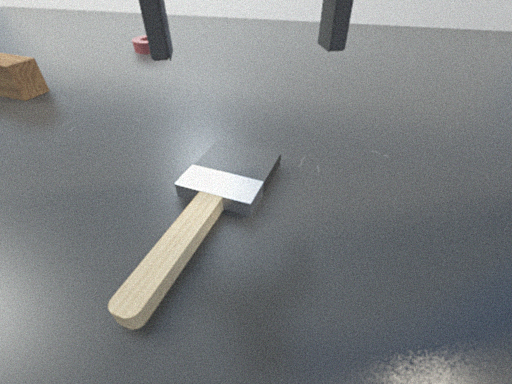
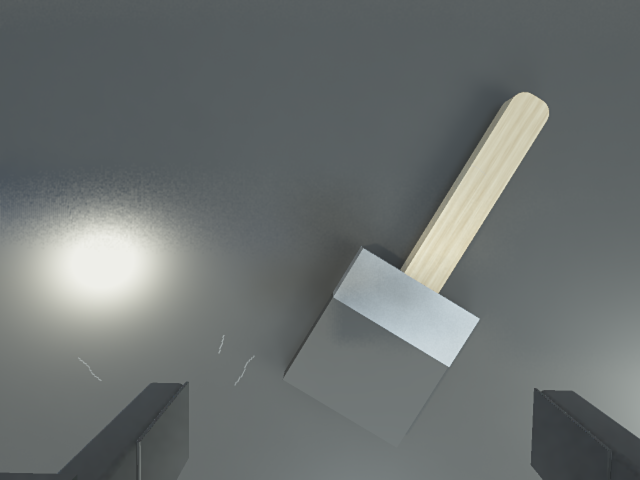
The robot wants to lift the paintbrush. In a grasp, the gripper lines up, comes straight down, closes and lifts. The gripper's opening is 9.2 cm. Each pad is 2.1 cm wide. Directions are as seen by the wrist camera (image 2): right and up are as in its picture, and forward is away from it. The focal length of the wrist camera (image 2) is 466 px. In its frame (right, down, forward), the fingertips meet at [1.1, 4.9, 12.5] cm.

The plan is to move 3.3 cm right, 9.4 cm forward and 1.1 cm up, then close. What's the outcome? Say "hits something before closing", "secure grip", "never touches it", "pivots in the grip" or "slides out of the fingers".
hits something before closing
